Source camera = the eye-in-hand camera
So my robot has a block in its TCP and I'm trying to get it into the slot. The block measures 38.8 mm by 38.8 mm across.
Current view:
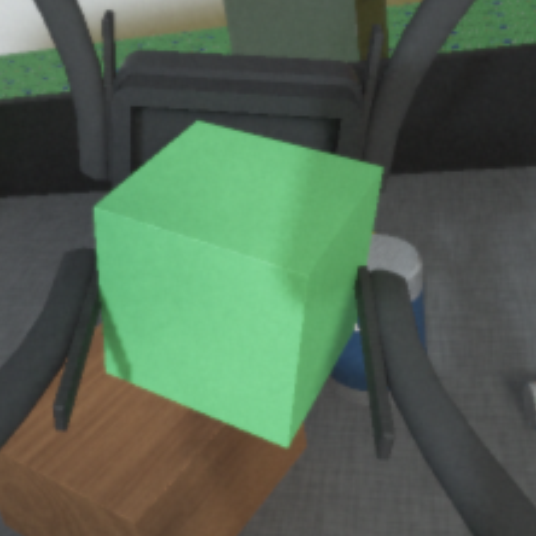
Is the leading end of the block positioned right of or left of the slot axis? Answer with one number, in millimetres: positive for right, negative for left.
11

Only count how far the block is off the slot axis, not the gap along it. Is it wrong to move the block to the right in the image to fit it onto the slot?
Yes

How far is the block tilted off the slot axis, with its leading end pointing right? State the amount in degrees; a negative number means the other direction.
23.9

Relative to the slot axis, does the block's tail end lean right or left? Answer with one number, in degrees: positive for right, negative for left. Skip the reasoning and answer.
-23.9

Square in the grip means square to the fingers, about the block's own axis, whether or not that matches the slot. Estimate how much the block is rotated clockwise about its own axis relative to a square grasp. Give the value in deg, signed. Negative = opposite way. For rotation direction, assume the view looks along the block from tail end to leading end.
-1.1

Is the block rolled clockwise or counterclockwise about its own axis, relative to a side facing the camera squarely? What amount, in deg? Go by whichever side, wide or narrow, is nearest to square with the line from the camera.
27.9° counterclockwise

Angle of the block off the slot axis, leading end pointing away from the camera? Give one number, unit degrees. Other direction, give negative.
-4.3

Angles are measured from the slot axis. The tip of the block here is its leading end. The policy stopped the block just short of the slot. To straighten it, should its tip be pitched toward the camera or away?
Its tip should be pitched away from the camera.

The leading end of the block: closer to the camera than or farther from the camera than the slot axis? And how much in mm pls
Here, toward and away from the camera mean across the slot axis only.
3 mm closer

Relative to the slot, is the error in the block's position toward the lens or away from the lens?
Toward the lens

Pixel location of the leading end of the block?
(278, 225)

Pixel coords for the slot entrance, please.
(228, 205)

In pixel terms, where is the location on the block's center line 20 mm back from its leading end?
(236, 276)

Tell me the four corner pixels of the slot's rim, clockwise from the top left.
(130, 105), (341, 118), (317, 295), (131, 281)

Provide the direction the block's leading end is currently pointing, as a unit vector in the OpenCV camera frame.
[0.49, -0.50, 0.72]

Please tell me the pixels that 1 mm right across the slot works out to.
4.4

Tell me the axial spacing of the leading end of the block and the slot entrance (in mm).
14

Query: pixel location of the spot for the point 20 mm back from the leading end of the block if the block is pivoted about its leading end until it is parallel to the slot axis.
(280, 277)

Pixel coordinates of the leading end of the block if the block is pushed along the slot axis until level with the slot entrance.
(277, 196)
